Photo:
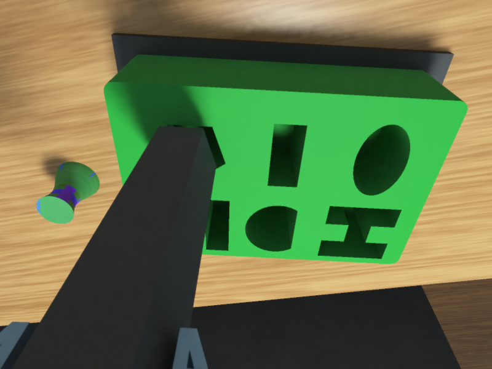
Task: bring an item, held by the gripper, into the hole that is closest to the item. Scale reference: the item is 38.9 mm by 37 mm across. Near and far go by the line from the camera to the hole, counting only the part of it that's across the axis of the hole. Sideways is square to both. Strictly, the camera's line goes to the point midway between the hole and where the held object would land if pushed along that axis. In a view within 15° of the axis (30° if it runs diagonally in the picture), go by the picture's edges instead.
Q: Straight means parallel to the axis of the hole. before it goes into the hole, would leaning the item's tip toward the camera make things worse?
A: no

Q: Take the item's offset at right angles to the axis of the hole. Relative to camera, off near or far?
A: Near

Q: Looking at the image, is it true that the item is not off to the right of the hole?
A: Yes
